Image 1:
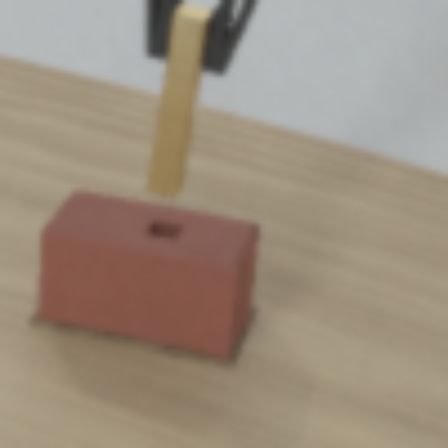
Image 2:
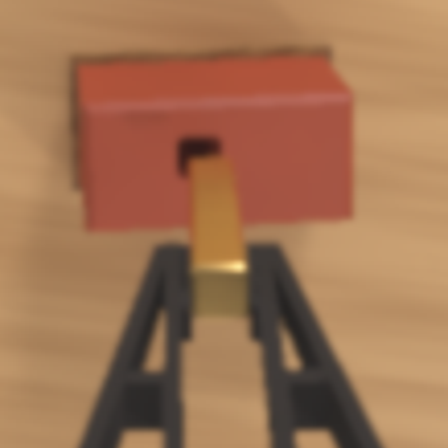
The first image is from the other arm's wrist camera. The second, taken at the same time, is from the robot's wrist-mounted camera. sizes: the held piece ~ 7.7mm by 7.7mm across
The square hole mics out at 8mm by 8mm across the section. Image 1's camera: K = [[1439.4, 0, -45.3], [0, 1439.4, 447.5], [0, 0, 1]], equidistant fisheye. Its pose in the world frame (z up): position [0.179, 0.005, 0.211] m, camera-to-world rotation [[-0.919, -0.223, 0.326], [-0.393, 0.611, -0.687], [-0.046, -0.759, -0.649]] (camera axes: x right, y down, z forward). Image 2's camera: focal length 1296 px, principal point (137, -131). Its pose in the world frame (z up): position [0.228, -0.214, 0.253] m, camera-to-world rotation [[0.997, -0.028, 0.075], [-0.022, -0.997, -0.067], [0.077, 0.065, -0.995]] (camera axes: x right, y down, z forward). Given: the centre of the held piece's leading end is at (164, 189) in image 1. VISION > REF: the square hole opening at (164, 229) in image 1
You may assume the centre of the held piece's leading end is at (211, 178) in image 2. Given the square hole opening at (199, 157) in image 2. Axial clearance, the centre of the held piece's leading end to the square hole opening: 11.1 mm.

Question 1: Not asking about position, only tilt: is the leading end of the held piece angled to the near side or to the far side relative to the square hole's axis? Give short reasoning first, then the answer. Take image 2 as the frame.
Leading end at (211, 178)
30 mm back along its center line: (216, 246)
If it were straight, that would be at (238, 253)
The difference has a component of 13.6 px to the near side
At about 6.31 px/mm, that's 13.6 / 6.31 = 2.2 mm
Its back end leans asin(2.2 / 30) = 4° that way, so its leading end points to the far side
Final answer: far side
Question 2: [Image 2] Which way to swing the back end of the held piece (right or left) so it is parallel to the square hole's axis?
right
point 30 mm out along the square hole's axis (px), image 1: (171, 116)
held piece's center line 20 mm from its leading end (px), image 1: (177, 115)
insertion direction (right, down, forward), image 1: [0.02, 0.80, 0.60]
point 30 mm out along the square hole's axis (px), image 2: (223, 225)
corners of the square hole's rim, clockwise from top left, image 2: (177, 137), (221, 135), (221, 178), (177, 180)
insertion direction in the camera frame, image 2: [-0.08, -0.14, 0.99]
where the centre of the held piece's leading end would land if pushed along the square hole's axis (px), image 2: (202, 155)
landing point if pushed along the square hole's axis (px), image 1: (162, 230)
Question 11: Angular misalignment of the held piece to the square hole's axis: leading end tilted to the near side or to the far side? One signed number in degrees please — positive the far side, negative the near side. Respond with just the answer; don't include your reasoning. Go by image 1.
4
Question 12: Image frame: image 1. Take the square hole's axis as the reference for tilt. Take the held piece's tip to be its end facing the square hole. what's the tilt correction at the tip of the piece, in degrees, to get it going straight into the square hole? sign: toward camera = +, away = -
+4°
